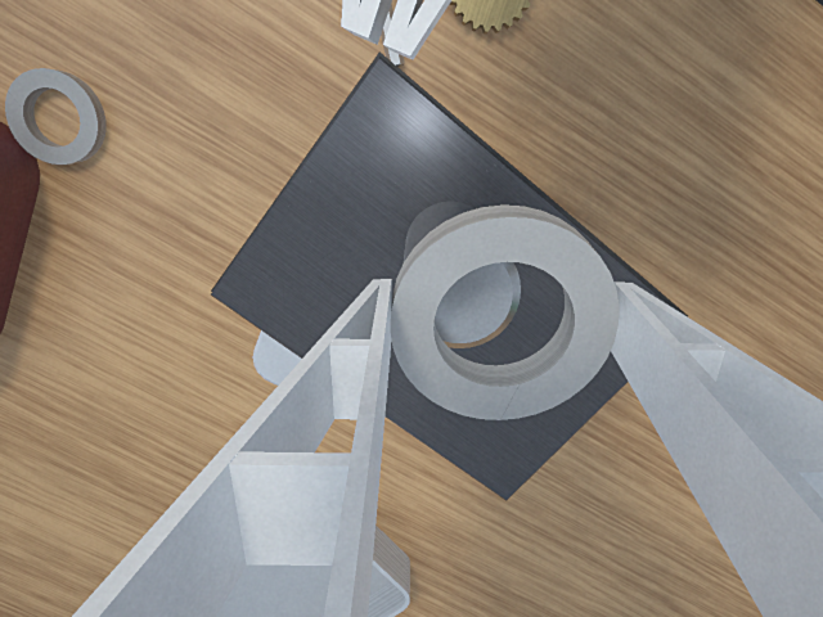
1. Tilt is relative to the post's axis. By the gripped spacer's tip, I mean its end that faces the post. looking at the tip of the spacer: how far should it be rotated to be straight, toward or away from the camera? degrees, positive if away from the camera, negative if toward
+7°

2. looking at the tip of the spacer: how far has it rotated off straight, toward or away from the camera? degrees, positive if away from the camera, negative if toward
-7°

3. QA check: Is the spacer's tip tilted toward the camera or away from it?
The tip is tilted 7° toward the camera.

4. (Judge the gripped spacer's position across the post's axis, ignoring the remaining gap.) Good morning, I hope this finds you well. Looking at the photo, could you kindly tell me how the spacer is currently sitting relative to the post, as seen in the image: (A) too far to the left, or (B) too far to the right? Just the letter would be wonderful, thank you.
B

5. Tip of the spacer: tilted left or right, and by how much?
Right by 2°

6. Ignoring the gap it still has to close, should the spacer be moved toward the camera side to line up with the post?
Yes

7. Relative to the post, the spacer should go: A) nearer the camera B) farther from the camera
A
